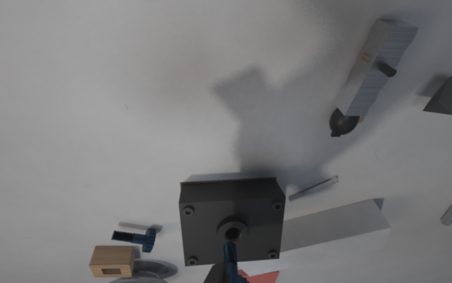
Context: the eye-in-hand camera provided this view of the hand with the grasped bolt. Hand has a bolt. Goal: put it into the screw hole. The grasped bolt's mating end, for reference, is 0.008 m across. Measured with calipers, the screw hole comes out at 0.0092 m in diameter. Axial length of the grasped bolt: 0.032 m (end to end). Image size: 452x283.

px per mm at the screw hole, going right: 1.6
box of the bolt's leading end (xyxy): [223, 241, 235, 251]
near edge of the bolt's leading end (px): [228, 241]
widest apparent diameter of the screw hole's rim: 15 px
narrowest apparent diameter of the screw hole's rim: 11 px
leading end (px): [229, 246]
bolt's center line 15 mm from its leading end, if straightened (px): [232, 268]
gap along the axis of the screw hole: 8 mm
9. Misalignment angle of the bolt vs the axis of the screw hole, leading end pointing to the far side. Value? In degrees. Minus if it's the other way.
+3
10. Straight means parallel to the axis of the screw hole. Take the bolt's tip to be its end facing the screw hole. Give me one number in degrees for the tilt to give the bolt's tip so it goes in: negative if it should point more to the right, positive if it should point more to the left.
+4°
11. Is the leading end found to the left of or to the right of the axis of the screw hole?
left
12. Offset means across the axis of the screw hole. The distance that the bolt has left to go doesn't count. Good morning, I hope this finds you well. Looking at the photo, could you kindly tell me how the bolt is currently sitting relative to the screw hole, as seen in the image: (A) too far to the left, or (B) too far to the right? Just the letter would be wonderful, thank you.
A
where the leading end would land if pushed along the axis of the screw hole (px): [228, 236]
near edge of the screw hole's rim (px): [232, 229]
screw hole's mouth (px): [233, 234]
